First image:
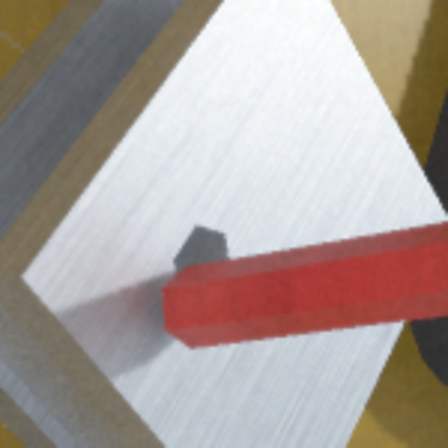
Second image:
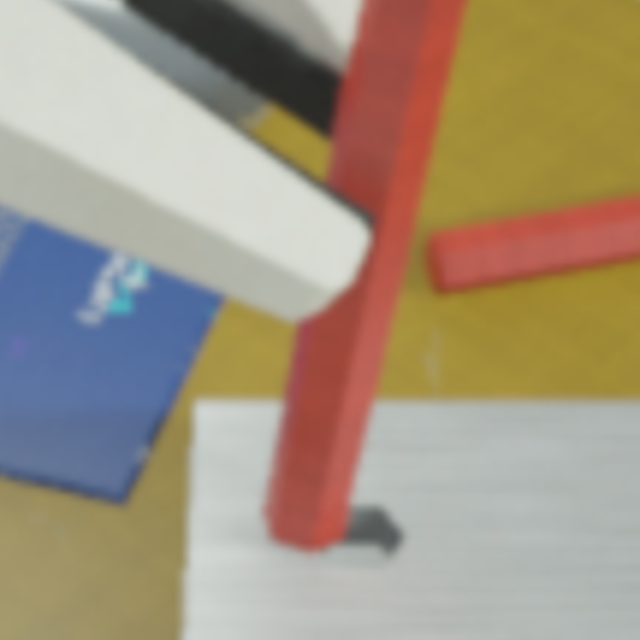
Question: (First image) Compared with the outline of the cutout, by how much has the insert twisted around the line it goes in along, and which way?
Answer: Clockwise, 19°.
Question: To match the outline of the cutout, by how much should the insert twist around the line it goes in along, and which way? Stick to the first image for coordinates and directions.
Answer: Anticlockwise, 19°.
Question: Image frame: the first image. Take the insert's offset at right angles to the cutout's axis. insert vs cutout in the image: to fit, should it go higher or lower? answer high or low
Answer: high
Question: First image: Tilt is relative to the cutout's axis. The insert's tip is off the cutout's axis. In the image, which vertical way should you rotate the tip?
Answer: Up
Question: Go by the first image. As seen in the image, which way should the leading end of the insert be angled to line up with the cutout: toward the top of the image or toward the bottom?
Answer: top
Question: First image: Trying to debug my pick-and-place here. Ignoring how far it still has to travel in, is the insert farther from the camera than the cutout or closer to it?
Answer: Closer
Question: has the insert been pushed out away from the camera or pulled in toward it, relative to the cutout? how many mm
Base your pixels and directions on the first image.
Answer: pulled in toward the camera, 3.3 mm
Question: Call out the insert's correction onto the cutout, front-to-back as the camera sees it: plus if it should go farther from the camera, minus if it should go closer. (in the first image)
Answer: +3.3 mm
